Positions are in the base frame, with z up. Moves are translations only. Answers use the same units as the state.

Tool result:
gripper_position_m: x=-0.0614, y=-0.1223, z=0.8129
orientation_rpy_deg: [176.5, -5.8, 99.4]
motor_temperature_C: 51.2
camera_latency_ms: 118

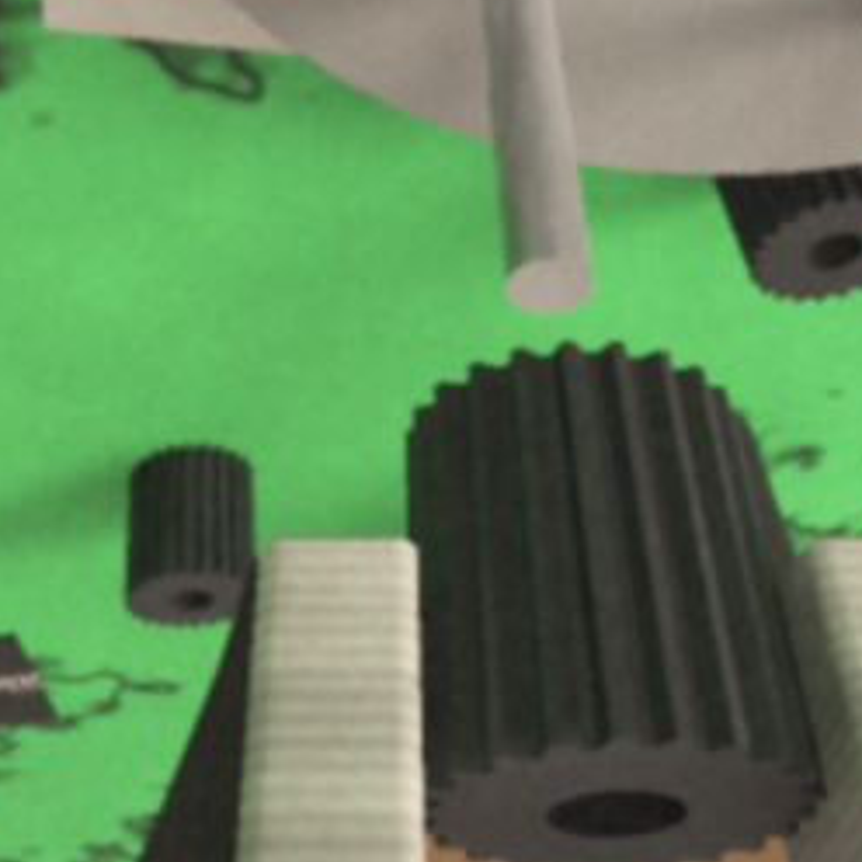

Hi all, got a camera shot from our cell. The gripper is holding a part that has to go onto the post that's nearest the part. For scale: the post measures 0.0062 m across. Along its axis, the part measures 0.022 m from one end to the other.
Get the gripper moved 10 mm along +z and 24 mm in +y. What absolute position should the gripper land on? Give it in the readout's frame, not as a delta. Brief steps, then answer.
Now at x=-0.0614, y=-0.1223, z=0.8129
Move by x=0.0000, y=0.0240, z=0.0100
x: -0.0614 + 0.0000 = -0.0614
y: -0.1223 + 0.0240 = -0.0983
z: 0.8129 + 0.0100 = 0.8229
Answer: x=-0.0614, y=-0.0983, z=0.8229

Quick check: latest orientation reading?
[176.5, -5.8, 99.4]
